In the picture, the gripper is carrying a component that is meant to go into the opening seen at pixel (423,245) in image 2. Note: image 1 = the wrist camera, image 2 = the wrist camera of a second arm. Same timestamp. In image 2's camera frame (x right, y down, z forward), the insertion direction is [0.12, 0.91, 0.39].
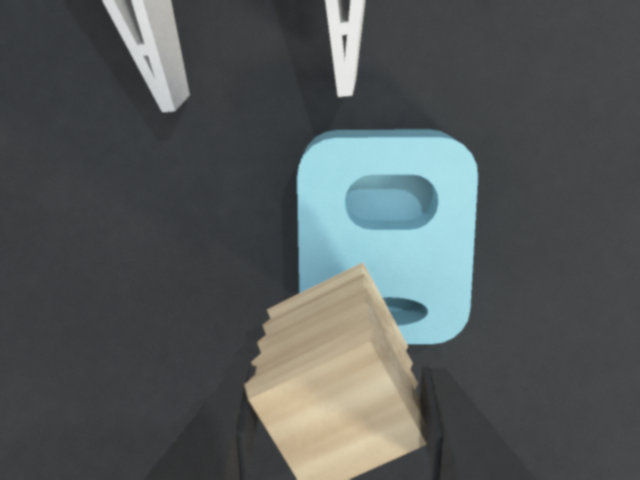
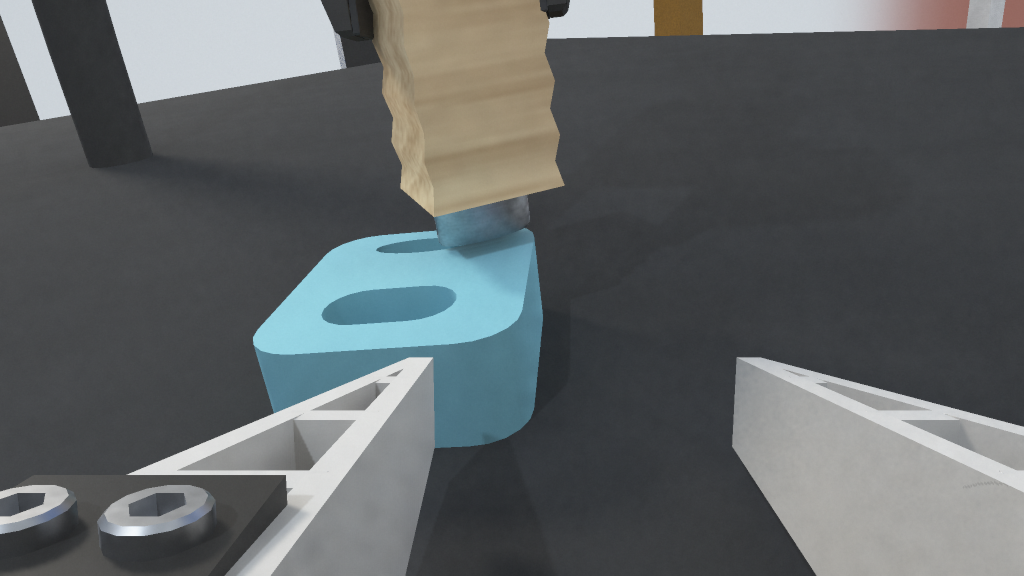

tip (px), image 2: [485, 234]
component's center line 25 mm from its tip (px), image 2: [471, 135]
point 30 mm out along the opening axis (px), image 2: [402, 128]
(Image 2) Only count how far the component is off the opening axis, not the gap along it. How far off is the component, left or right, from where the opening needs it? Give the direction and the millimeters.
16 mm right
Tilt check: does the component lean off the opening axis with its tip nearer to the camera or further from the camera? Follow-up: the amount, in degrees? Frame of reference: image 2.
1 deg further
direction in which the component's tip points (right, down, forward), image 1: [0.03, -0.25, 0.97]
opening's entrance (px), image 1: [389, 311]
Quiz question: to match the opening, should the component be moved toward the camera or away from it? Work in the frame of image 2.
Away from it
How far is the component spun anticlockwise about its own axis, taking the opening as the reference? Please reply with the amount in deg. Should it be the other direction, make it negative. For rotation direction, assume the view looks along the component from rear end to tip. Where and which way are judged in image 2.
28
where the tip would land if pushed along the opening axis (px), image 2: [486, 240]
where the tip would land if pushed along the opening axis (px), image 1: [337, 311]
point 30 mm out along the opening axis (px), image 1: [397, 352]
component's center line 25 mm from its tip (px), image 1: [337, 345]
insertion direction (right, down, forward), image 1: [0.03, -0.27, 0.96]
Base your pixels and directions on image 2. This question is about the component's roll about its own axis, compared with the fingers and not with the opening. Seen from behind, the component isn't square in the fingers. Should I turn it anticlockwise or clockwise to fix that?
clockwise
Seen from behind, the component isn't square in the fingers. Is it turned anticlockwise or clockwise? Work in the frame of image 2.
anticlockwise
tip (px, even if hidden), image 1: [337, 313]
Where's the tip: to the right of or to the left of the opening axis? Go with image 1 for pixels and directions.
left
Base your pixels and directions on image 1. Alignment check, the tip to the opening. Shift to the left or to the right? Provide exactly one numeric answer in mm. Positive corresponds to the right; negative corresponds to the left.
16
